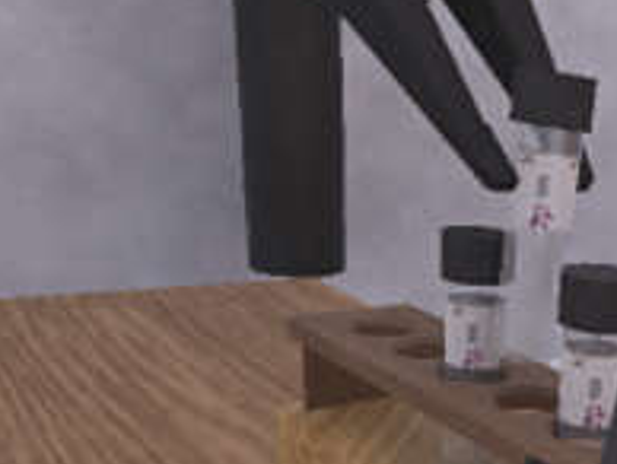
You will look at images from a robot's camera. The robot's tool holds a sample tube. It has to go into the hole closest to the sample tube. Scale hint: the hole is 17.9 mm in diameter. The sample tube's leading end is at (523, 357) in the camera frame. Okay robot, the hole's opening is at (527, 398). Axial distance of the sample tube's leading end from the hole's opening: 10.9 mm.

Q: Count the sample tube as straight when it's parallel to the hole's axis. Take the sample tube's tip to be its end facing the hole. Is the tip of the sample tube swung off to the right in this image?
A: No.
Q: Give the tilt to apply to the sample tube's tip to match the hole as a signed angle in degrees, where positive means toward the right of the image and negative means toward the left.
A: +3.0°
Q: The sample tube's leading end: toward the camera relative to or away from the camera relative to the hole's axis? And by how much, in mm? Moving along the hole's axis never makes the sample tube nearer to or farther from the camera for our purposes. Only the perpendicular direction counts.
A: Can't tell exactly from this view: probably between 6 mm toward and 4 mm away. I'd look again from closer, or from another side.
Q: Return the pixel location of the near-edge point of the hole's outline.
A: (527, 410)
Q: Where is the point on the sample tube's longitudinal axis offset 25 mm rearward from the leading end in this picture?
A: (534, 263)
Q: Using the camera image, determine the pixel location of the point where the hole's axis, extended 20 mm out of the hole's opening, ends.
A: (532, 326)
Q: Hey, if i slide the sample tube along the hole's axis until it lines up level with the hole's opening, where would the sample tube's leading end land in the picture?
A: (521, 395)
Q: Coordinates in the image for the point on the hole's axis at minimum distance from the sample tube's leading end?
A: (530, 359)
